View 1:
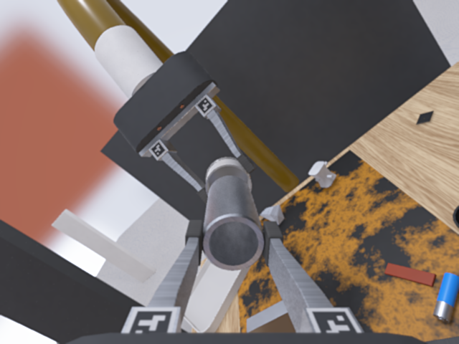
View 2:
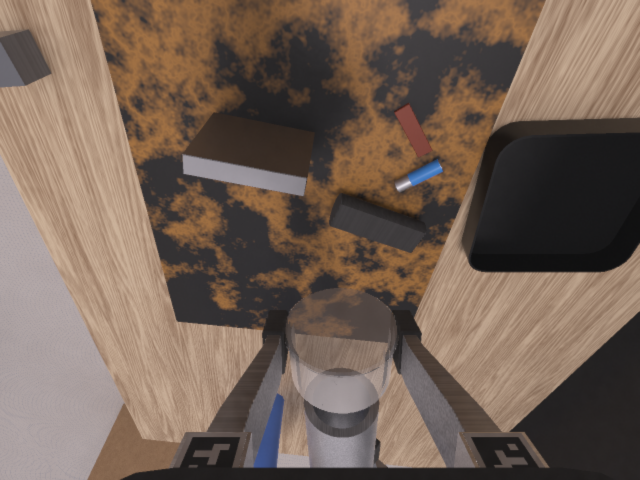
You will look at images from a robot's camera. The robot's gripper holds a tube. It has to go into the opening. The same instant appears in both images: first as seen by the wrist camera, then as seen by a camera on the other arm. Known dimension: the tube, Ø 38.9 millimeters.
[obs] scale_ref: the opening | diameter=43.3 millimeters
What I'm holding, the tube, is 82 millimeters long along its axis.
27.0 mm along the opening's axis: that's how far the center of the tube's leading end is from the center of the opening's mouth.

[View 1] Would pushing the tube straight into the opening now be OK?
Yes. It's lined up and straight, so slide it straight in.
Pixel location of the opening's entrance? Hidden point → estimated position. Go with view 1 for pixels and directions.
(228, 186)
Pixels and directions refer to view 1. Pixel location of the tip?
(229, 196)
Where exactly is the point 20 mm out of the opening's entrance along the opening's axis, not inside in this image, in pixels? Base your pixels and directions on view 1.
(229, 193)
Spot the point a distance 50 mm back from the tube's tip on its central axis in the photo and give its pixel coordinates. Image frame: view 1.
(231, 220)
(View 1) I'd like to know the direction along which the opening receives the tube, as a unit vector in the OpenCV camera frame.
[-0.03, -0.26, 0.96]
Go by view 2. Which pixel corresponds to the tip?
(341, 399)
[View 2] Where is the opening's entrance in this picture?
(340, 366)
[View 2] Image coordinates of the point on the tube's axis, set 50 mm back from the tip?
(341, 448)
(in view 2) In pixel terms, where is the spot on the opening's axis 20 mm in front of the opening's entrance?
(340, 391)
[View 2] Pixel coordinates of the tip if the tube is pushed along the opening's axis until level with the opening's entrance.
(341, 366)
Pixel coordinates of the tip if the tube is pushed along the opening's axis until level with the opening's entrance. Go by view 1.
(228, 186)
